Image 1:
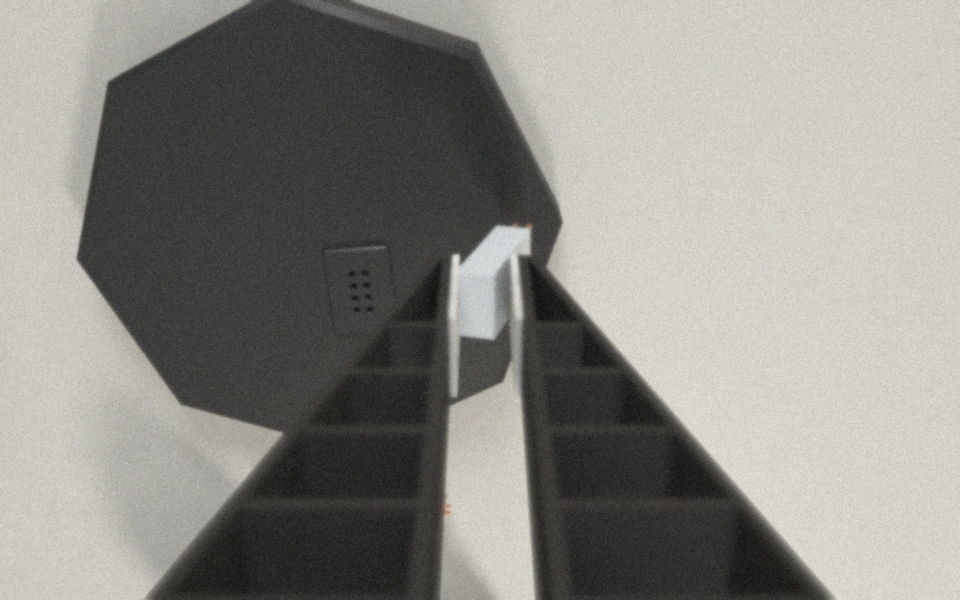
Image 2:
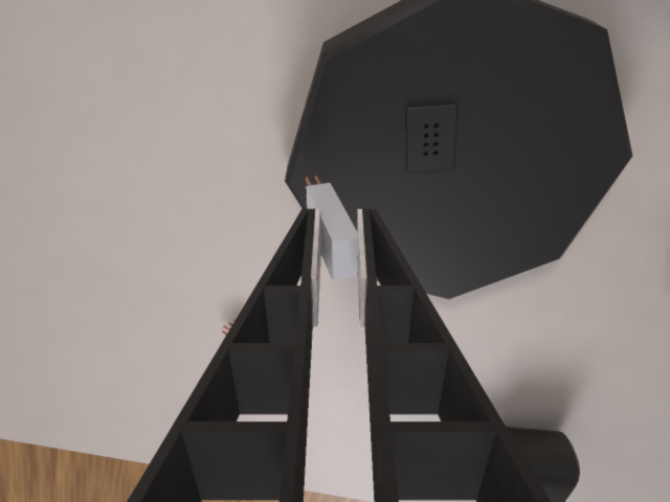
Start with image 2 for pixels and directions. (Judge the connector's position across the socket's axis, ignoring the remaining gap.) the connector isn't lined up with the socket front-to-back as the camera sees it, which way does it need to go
forward, toward the camera
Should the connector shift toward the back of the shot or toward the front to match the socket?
Toward the front
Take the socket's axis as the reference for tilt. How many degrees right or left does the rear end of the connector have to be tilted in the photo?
15.8° left.
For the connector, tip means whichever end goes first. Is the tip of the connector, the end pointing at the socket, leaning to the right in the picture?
No
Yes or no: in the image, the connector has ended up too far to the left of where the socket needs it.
Yes
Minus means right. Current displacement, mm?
32.3 mm
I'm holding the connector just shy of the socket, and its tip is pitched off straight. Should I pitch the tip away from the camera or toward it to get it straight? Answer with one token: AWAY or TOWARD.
AWAY
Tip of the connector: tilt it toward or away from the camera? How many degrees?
Away, 3.8°
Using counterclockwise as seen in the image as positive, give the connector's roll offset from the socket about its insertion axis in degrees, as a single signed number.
-4.6
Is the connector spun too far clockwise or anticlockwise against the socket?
clockwise
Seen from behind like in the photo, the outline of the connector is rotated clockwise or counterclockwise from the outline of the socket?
clockwise
